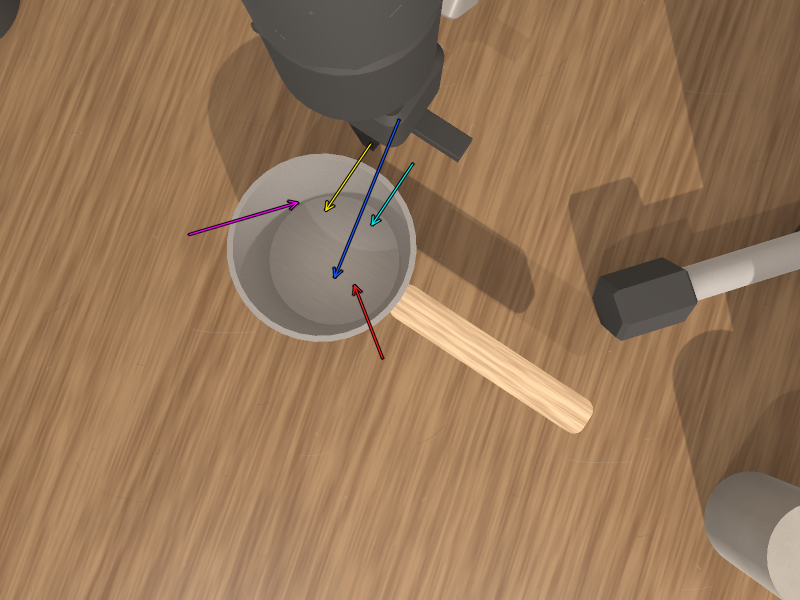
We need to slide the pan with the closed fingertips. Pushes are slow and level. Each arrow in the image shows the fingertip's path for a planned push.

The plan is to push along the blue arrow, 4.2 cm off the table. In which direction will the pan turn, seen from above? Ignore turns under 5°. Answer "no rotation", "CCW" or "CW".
no rotation
